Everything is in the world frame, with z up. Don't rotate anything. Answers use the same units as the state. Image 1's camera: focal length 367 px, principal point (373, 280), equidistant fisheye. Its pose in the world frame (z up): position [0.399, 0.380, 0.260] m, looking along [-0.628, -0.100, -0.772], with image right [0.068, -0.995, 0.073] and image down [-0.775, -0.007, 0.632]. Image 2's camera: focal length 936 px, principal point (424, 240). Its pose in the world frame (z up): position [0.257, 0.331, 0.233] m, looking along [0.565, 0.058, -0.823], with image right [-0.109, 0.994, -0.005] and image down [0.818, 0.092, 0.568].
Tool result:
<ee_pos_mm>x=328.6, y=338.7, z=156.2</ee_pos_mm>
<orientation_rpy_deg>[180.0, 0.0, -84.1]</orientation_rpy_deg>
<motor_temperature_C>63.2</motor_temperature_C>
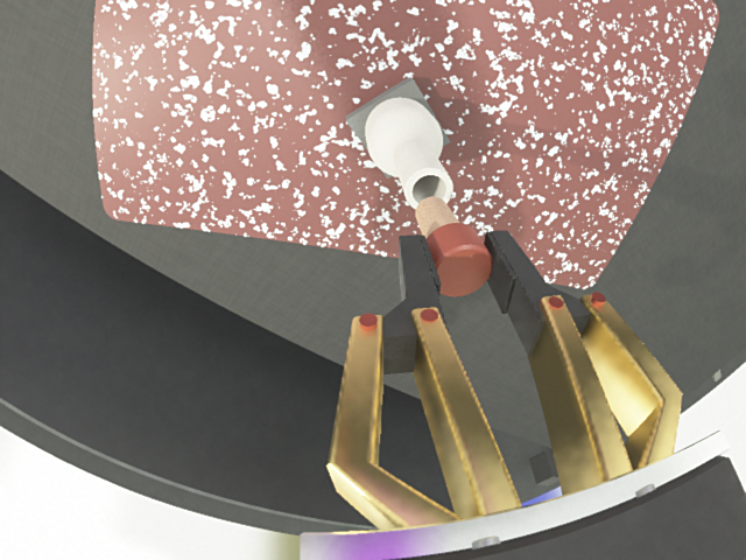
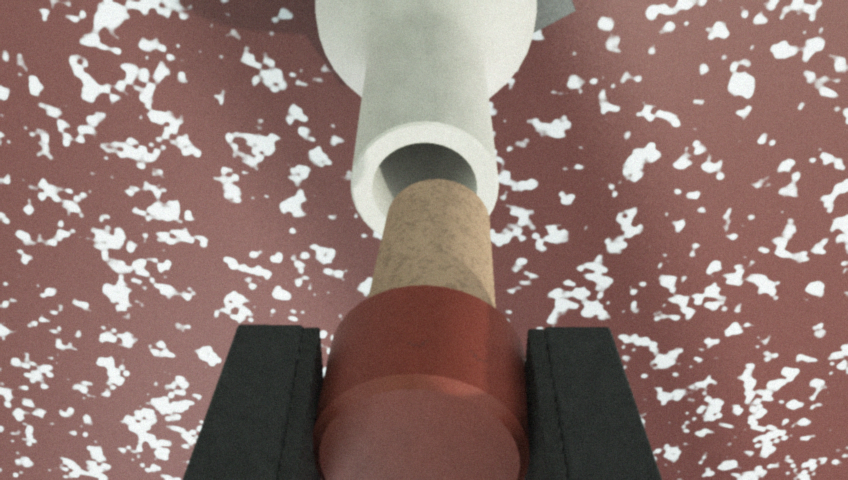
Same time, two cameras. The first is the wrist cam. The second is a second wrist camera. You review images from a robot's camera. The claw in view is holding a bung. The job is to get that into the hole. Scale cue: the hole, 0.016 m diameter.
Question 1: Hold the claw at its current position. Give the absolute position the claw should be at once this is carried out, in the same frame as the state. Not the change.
x=328.6, y=338.7, z=156.2
